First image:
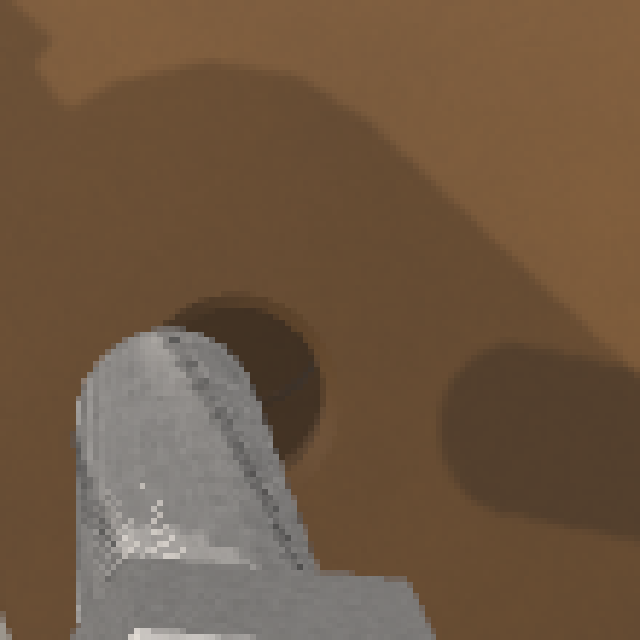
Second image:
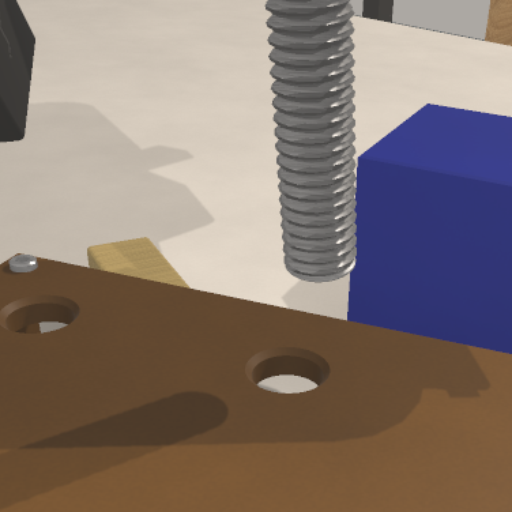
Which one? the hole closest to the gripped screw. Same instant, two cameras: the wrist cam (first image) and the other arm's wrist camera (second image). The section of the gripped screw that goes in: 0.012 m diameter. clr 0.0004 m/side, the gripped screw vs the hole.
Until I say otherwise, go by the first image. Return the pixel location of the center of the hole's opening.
(236, 401)
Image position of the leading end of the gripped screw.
(165, 420)
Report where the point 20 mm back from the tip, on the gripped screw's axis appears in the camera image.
(181, 506)
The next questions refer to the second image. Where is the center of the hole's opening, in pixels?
(287, 369)
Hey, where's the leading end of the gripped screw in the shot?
(320, 264)
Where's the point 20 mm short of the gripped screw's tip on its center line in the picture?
(315, 145)
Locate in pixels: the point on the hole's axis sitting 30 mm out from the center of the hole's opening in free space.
(290, 207)
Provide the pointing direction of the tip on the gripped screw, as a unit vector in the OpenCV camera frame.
[0.03, 0.76, 0.65]
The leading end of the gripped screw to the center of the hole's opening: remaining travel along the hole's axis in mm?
20 mm
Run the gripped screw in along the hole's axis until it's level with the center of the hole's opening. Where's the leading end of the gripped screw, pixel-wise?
(316, 368)
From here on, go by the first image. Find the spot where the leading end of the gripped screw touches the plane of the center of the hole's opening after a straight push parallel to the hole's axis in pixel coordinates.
(185, 351)
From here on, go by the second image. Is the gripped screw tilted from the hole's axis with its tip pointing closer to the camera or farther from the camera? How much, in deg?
5 degrees farther
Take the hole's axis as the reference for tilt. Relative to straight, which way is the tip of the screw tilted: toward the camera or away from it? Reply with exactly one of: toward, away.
away
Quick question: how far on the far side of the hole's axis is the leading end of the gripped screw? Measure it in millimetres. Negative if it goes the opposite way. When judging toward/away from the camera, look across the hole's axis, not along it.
0
